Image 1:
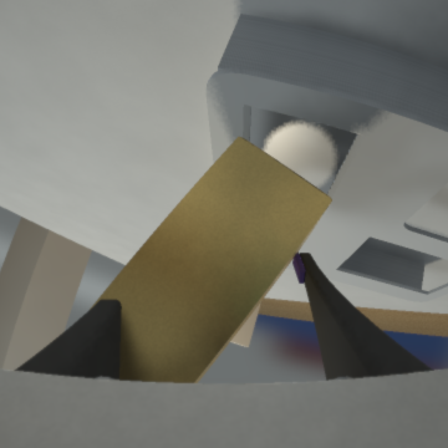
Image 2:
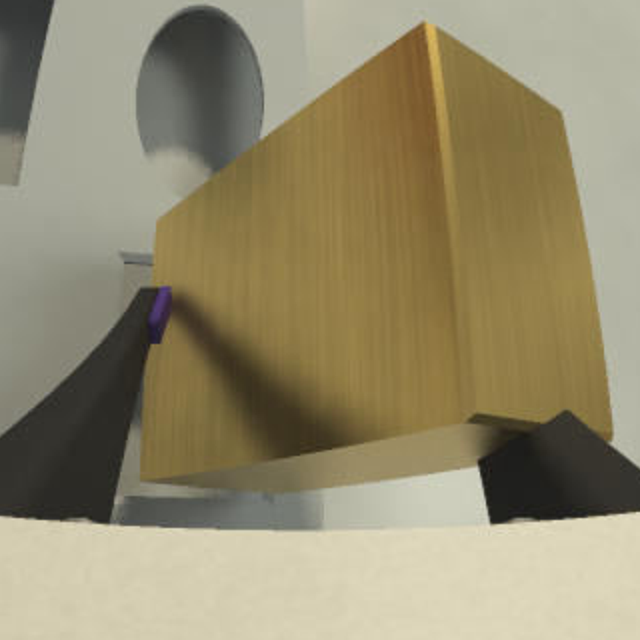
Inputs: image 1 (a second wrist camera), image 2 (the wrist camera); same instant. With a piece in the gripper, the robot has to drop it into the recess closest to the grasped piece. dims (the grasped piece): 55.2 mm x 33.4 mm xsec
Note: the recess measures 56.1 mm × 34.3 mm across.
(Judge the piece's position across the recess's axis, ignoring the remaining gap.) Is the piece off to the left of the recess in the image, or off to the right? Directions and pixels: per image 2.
It's off to the right.

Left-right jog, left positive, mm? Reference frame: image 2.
2.8 mm

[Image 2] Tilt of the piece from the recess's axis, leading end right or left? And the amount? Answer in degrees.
left, 21.8°

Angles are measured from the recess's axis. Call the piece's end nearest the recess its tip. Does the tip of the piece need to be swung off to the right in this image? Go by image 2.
Yes.

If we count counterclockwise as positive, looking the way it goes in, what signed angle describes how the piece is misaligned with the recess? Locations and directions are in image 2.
-1.6°

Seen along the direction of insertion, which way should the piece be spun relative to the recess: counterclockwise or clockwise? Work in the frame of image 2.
It should be spun counterclockwise.
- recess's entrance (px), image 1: (292, 165)
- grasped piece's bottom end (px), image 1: (275, 201)
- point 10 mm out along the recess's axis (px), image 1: (286, 189)
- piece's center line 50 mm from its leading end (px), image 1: (185, 314)
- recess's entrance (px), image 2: (191, 376)
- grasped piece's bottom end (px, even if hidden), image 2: (214, 359)
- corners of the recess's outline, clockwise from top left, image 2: (124, 259), (261, 270), (265, 498), (114, 494)
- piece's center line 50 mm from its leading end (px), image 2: (377, 292)
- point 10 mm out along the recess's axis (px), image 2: (197, 366)
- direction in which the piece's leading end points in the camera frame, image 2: [-0.61, 0.30, 0.73]
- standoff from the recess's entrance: 15.8 mm
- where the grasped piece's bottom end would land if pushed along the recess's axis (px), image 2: (203, 376)
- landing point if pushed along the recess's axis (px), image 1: (284, 164)
